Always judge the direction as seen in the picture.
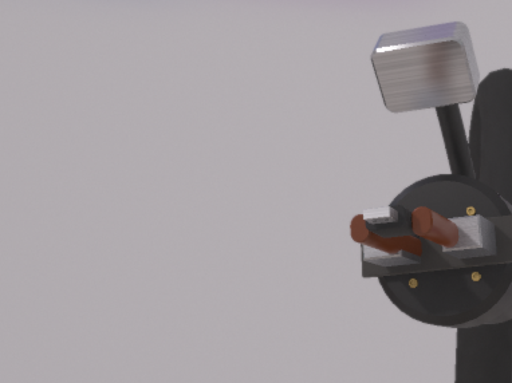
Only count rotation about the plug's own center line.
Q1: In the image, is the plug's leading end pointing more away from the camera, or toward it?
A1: toward
